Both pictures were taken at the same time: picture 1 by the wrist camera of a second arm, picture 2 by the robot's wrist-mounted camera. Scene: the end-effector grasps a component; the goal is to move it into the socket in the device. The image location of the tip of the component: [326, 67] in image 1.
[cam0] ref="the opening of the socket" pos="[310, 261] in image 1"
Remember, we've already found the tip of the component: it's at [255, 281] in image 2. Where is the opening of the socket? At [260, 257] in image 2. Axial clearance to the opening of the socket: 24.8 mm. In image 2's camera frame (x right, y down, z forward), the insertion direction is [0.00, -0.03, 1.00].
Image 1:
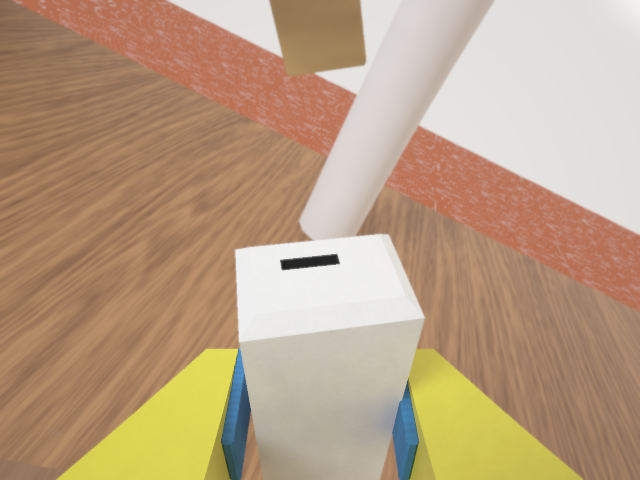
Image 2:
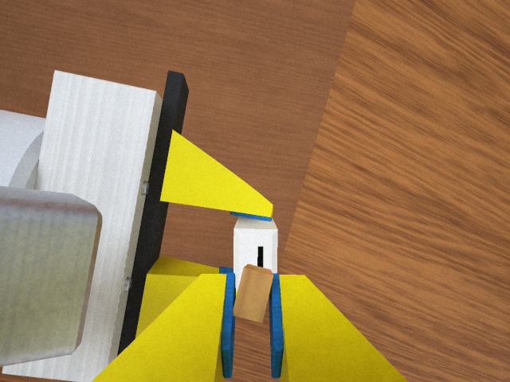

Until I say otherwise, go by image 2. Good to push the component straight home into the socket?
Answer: No. Swing the component's back end 12° down in the image, pivoting on its leading end. Turn it 13° counterclockwise, as seen from its back end. Shift the component 1.8 mm right and 1.1 mm up in the image. Then push it straight in.
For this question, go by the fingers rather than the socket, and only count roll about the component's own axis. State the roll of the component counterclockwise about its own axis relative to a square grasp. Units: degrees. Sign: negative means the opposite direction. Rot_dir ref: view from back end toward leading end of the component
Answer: -14
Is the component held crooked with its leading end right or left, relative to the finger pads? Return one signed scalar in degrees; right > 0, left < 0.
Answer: +1
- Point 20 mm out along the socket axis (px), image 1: [310, 111]
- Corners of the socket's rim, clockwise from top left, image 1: [280, 260], [336, 254], [339, 263], [282, 269]
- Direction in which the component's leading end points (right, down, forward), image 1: [0.17, 0.70, 0.70]
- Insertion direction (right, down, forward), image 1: [-0.02, 0.75, 0.66]
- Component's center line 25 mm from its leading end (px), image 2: [253, 293]
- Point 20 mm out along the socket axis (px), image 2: [261, 273]
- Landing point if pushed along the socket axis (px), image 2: [255, 260]
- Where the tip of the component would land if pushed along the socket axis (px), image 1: [321, 271]
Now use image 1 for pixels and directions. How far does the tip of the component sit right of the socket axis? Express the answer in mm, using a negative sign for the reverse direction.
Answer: +1.4
